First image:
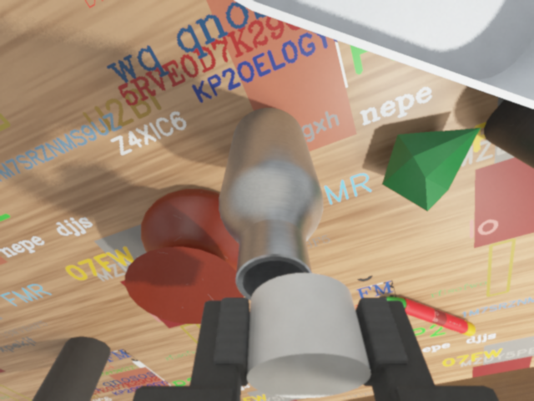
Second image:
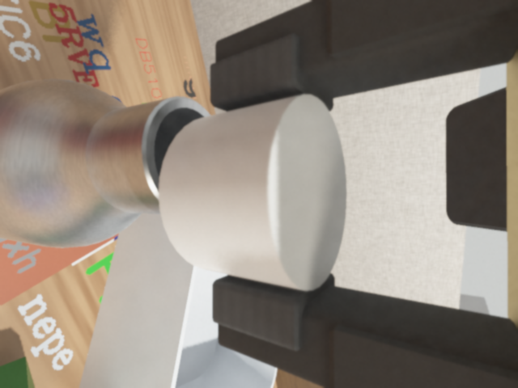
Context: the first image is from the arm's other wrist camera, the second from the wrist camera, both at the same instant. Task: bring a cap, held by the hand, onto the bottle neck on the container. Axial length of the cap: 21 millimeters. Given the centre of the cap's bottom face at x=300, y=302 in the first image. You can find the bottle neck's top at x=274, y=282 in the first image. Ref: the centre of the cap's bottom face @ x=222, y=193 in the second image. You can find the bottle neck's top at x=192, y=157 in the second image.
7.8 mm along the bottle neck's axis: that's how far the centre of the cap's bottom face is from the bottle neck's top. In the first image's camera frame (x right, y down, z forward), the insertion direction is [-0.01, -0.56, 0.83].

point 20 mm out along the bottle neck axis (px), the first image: x=276, y=340
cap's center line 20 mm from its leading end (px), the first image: x=307, y=373
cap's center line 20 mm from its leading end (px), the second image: x=311, y=192
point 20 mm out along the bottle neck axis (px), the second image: x=274, y=151
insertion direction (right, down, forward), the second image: [-0.88, -0.01, 0.47]
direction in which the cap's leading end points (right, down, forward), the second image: [-0.83, 0.01, 0.56]
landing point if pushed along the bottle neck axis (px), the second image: x=193, y=193
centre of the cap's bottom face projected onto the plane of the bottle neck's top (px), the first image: x=298, y=282
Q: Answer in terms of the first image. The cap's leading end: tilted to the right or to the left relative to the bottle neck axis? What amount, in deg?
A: right, 1°
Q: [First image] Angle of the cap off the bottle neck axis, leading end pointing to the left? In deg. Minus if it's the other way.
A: -1
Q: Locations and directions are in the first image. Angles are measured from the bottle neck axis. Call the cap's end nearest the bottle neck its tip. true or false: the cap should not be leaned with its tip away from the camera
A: false
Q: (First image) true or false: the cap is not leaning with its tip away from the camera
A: true
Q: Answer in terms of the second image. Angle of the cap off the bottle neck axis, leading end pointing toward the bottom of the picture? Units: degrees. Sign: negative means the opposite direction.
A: 1
